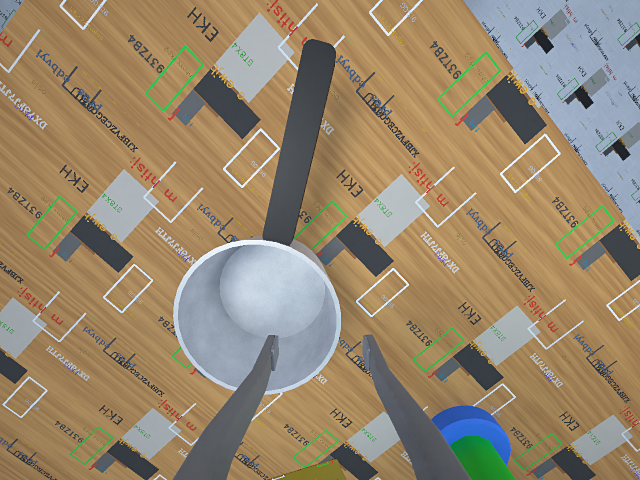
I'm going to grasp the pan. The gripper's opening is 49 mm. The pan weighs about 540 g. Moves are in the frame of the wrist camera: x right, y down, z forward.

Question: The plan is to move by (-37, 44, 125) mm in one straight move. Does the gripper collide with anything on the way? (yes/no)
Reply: yes
